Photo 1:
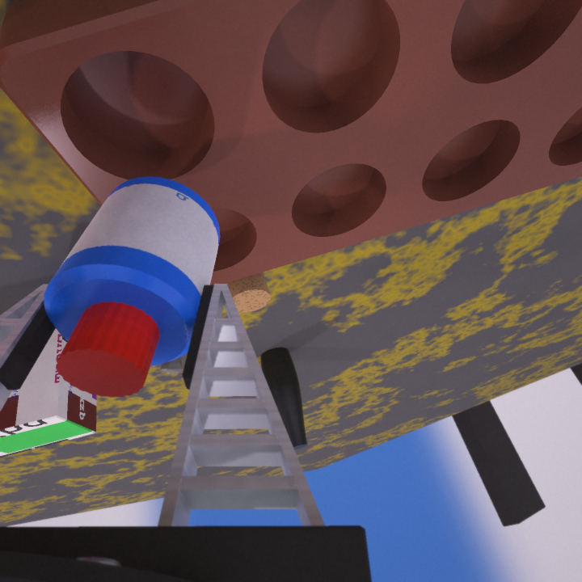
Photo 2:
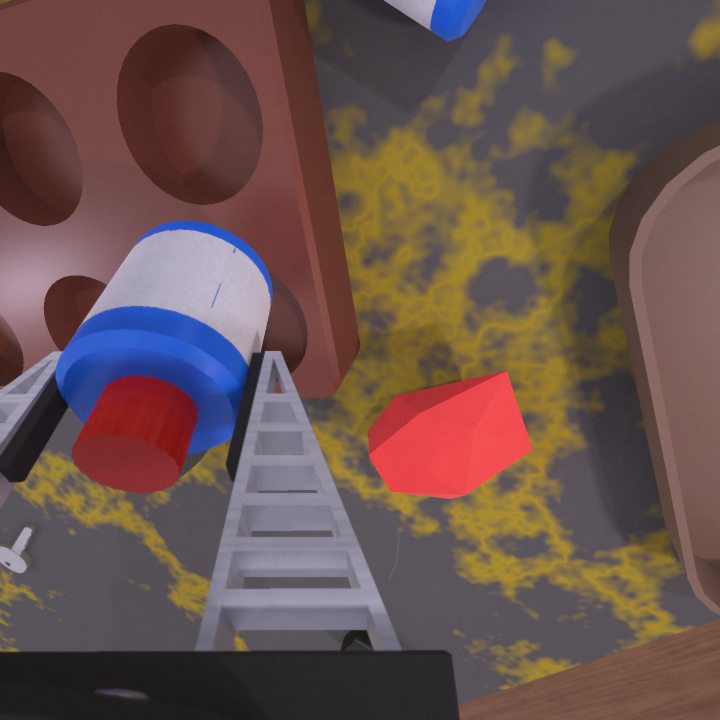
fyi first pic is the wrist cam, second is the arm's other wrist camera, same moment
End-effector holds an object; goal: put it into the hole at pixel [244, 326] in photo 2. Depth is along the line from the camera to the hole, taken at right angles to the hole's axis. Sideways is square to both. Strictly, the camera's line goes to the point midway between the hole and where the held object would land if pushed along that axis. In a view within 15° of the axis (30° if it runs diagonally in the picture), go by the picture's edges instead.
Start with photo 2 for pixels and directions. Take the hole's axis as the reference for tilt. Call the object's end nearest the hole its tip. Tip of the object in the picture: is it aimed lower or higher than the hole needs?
higher

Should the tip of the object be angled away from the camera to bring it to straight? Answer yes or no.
no

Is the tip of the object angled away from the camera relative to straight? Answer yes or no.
yes

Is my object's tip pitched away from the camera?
Yes.

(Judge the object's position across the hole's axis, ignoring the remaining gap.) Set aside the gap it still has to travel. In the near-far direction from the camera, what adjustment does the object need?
Move it farther from the camera.

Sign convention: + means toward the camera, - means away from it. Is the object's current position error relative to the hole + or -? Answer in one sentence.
The error is +.

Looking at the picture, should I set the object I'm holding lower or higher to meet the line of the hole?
lower

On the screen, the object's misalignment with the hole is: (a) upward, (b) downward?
(a) upward
